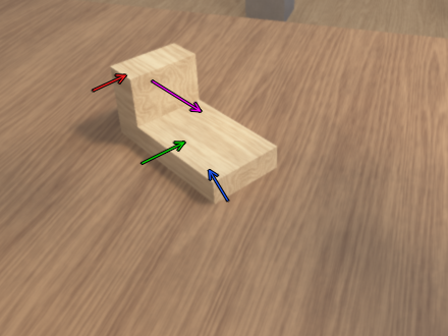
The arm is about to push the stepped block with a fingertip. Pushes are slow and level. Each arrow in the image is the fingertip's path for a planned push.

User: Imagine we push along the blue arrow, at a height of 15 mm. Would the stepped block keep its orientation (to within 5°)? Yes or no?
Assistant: Yes
